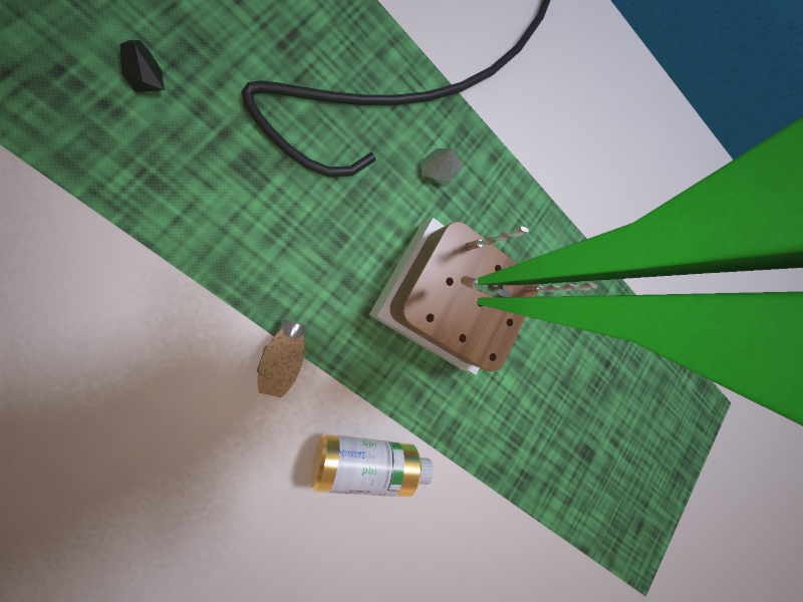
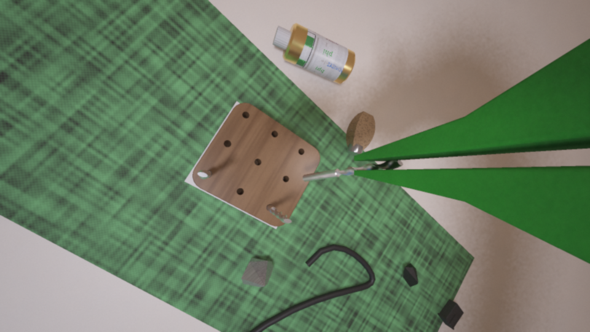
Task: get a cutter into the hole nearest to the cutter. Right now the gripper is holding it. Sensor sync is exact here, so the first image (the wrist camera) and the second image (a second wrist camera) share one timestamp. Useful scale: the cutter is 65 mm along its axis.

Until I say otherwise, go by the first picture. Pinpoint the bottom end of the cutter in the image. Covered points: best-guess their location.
(465, 280)

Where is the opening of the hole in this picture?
(449, 281)

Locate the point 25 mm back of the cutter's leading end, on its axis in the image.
(475, 284)

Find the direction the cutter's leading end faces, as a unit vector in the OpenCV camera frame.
[0.02, -0.12, 0.99]

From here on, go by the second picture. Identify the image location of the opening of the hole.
(285, 178)

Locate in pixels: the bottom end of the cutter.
(304, 178)

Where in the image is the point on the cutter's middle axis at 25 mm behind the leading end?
(333, 173)

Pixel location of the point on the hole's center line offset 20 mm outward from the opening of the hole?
(293, 179)

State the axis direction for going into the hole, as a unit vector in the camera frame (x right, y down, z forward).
[-0.33, 0.00, 0.95]

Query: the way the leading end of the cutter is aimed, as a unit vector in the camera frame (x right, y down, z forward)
[-0.63, 0.12, 0.77]

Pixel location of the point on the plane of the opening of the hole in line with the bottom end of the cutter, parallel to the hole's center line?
(292, 177)

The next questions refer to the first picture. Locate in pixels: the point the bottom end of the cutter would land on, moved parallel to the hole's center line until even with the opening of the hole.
(441, 283)

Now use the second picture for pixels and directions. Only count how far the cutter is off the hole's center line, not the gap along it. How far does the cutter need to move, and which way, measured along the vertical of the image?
1.7 mm toward the bottom

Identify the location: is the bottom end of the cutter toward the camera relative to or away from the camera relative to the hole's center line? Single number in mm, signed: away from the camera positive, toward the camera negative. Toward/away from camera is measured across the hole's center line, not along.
5.3

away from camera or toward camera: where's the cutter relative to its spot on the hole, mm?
away from camera, 5.3 mm

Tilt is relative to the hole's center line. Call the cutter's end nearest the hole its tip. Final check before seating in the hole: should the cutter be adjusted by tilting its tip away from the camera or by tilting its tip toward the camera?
It should be adjusted by tilting its tip 20° away from the camera.

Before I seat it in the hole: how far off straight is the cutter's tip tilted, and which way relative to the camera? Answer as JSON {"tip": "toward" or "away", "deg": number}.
{"tip": "toward", "deg": 20}

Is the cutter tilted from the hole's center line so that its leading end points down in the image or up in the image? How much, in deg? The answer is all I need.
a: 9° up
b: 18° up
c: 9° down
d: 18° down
c

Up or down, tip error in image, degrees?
Down 9°

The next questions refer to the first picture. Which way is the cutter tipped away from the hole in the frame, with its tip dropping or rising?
rising

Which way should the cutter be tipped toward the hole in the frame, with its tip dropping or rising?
dropping

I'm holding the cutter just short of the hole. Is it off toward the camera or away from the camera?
It's off toward the camera.
